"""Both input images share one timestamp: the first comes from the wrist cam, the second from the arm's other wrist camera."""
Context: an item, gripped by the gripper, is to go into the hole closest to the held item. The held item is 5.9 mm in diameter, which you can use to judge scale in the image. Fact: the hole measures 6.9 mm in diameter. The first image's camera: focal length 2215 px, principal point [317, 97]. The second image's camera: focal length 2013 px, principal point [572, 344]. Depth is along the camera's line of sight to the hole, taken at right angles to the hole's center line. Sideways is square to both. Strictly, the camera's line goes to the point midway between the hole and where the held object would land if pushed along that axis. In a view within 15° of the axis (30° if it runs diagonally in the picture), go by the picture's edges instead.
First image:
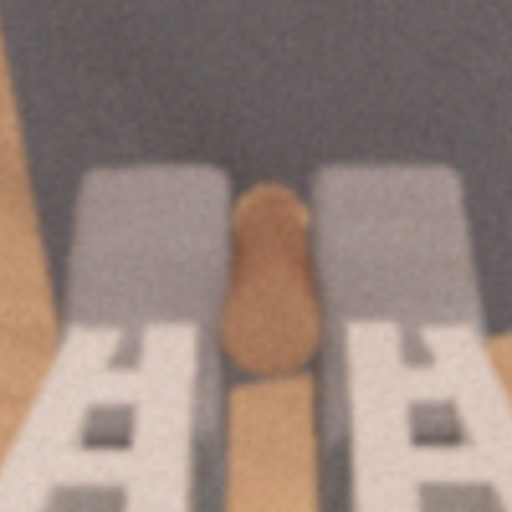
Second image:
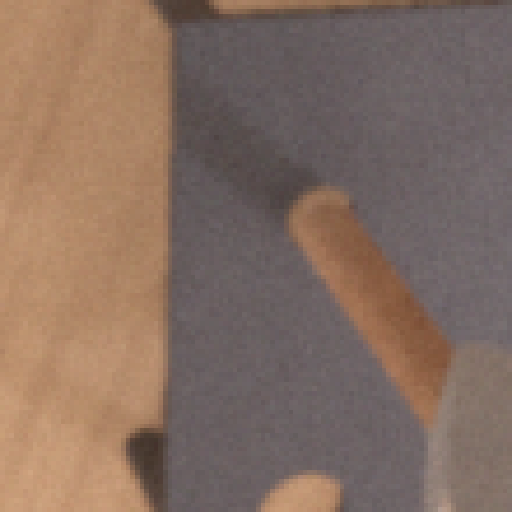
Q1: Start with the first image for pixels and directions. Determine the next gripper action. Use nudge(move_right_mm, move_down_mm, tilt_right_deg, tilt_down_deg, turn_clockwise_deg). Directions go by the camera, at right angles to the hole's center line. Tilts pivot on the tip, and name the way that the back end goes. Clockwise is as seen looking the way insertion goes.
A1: nudge(-0.1, 0.0, 0, 0, 0)
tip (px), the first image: [271, 224]
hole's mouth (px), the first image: [270, 222]
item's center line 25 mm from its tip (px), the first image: [271, 250]
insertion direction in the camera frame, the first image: [-0.02, -0.03, 1.00]
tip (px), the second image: [326, 229]
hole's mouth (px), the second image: [321, 220]
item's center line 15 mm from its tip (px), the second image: [382, 306]
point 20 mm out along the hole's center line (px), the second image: [395, 324]
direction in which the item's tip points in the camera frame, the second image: [-0.43, -0.51, 0.75]
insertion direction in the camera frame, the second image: [-0.43, -0.51, 0.75]
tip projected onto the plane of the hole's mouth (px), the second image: [321, 221]
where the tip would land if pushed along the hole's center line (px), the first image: [271, 222]
